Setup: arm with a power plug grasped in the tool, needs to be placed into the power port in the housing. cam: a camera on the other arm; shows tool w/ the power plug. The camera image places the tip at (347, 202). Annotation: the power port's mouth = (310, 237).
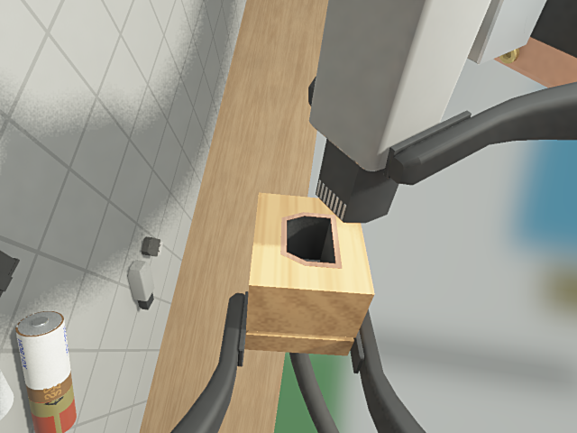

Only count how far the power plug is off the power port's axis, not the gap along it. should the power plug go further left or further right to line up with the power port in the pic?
further left
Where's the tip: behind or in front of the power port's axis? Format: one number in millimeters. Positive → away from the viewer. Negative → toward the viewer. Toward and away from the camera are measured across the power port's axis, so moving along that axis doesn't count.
2.9
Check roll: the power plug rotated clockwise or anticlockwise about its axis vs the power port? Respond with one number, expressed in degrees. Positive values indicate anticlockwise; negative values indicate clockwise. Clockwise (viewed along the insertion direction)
32.5
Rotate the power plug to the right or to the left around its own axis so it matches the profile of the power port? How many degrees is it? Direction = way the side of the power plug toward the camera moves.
32.5° left
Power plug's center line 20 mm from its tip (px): (375, 104)
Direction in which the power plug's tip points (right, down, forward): [-0.11, 0.74, 0.67]
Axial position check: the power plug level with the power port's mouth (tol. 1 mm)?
No
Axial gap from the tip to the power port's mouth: 8.7 mm
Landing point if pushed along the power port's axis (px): (338, 234)
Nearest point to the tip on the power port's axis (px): (317, 204)
